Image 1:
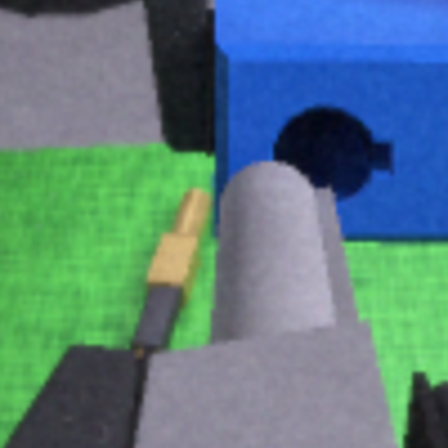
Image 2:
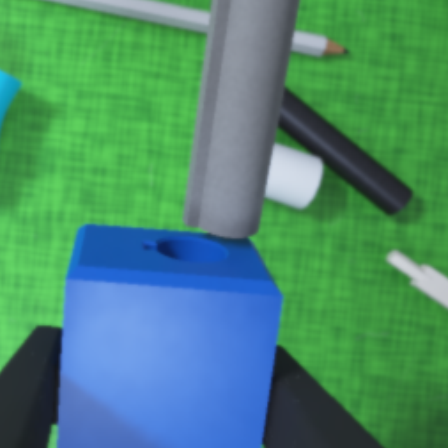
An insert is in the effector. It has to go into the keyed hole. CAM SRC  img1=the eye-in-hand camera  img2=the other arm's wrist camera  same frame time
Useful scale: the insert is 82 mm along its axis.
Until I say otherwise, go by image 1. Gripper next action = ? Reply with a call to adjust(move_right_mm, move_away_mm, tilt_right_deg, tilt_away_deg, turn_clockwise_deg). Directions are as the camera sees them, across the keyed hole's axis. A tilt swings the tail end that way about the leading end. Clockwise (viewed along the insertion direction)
adjust(5.9, -3.6, 0, 6, 11)
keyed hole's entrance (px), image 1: [323, 158]
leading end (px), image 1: [268, 210]
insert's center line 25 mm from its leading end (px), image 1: [272, 285]
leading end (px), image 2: [225, 224]
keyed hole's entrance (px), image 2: [190, 248]
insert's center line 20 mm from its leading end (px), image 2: [247, 89]
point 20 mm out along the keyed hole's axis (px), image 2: [205, 107]
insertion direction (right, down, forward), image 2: [-0.06, 0.97, 0.25]
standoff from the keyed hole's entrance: 0.26 cm
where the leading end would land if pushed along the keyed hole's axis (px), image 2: [223, 240]
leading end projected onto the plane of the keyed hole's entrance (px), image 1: [268, 201]
